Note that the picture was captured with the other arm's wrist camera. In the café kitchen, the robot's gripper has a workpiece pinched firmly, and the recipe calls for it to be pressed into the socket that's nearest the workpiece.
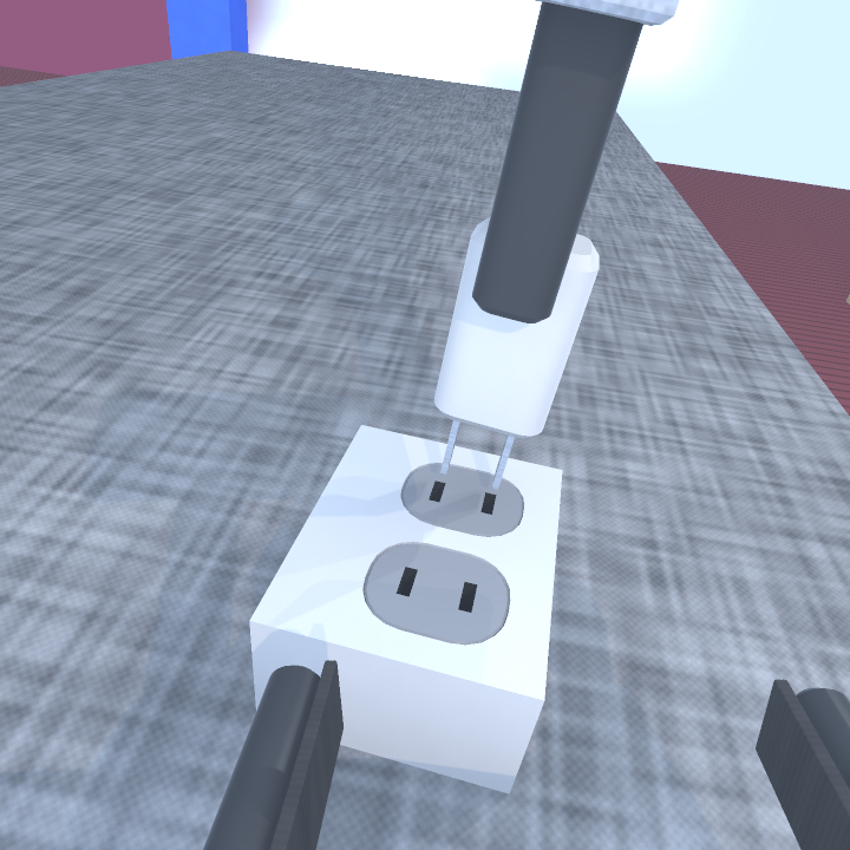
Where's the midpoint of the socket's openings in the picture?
[462, 497]

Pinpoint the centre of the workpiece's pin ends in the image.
[470, 474]

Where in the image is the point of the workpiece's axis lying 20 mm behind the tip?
[490, 405]

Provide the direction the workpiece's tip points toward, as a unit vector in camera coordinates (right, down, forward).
[-0.18, 0.81, 0.55]

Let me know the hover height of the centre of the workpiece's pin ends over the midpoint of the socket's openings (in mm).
4.7 mm

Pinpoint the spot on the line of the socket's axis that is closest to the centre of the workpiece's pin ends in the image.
[465, 482]

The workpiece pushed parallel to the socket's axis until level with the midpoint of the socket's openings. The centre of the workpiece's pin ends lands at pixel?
[467, 489]

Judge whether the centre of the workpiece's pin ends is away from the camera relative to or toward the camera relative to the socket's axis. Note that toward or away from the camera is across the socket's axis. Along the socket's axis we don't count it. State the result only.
away

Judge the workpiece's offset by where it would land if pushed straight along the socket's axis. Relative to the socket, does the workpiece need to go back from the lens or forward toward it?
Forward toward the lens, 3.2 mm.

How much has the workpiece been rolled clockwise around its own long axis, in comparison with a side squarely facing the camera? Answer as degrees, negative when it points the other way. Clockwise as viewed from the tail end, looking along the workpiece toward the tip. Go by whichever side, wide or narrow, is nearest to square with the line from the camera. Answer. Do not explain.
0

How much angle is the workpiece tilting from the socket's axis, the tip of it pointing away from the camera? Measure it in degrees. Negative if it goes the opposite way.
-1

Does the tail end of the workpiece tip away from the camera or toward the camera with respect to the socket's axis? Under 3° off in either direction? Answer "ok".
ok
